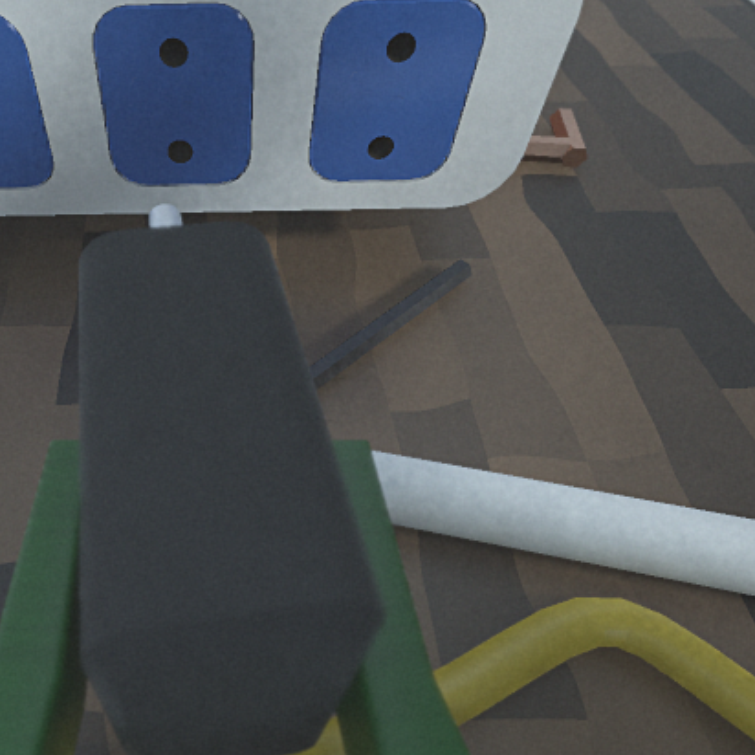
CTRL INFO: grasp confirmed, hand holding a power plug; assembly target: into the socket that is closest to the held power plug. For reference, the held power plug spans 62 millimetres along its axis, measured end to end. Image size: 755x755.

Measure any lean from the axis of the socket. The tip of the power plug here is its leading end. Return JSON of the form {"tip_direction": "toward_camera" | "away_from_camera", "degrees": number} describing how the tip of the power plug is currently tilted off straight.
{"tip_direction": "away_from_camera", "degrees": 3}
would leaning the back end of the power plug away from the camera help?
yes
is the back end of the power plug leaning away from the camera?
no
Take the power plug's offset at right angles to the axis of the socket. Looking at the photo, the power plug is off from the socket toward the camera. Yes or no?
No
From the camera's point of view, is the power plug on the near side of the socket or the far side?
The far side.
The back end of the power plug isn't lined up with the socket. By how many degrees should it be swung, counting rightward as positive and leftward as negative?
-8°
